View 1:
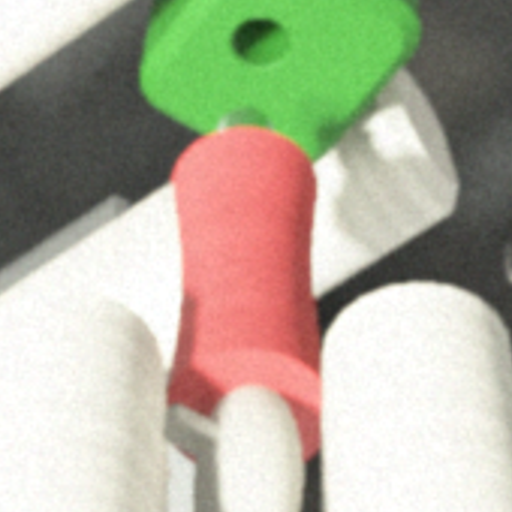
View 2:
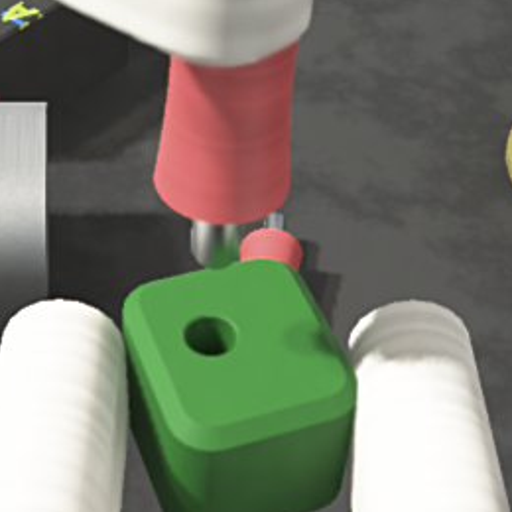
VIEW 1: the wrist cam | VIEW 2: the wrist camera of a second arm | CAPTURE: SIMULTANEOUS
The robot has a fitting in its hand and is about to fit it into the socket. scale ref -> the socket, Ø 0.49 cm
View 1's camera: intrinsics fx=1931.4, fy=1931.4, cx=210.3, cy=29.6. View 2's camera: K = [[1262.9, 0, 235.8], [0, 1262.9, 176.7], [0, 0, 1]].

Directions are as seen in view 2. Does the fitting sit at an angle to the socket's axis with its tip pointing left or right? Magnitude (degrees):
1 degree left
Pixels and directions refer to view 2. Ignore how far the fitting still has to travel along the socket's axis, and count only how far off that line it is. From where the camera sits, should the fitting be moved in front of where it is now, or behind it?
behind
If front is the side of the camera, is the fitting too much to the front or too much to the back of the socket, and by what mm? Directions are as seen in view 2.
Too much to the front, 0.8 mm.
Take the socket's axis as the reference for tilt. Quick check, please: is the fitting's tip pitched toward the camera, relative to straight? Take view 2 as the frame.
Yes
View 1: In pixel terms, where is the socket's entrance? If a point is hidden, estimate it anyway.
[260, 43]
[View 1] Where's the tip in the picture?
[245, 123]
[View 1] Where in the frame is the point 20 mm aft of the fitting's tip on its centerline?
[246, 284]
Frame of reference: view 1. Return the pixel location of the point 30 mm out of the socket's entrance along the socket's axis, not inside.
[245, 270]
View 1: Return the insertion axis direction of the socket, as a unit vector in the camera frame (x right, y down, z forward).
[0.06, -0.53, 0.85]
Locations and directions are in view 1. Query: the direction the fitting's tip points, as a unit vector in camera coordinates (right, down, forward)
[0.01, -0.52, 0.85]
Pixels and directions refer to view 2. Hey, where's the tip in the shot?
[215, 256]
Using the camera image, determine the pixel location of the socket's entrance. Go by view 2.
[210, 334]
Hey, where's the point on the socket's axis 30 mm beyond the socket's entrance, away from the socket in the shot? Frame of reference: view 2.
[228, 78]
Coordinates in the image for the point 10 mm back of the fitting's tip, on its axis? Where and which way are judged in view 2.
[223, 167]
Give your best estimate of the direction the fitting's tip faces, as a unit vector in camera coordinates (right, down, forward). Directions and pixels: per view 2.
[-0.08, 0.77, 0.64]
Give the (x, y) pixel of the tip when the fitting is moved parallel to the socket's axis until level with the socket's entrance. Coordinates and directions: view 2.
[209, 341]
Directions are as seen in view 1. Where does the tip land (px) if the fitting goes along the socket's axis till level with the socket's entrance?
[251, 47]
